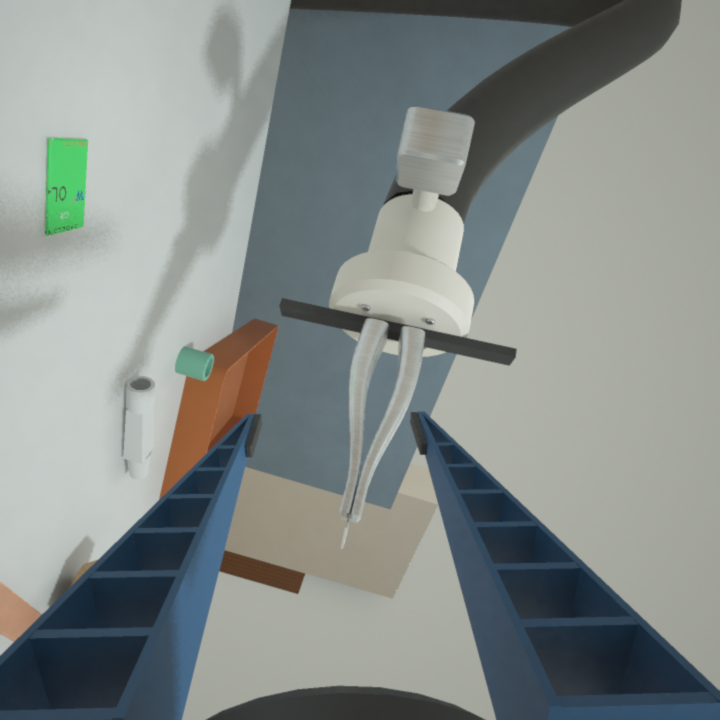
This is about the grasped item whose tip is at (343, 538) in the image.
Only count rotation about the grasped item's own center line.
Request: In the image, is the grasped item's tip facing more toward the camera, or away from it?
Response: Toward
